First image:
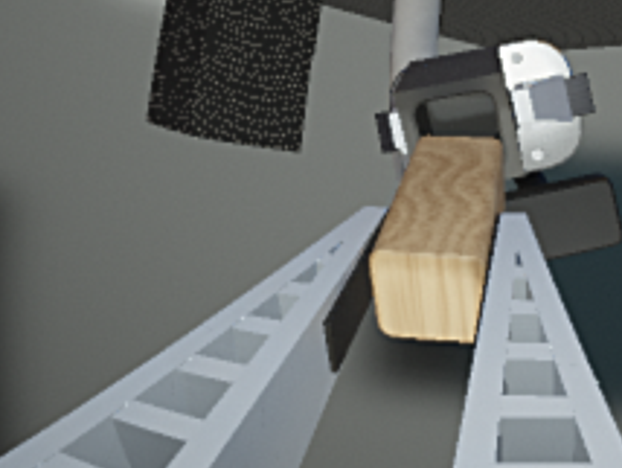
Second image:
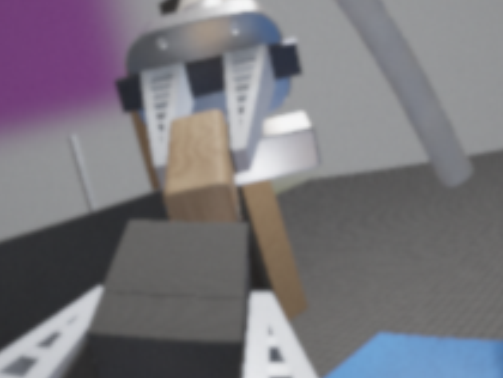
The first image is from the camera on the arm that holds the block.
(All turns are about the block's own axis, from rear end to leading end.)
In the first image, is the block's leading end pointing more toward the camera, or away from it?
away

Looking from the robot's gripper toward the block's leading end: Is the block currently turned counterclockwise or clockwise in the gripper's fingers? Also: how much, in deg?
0°
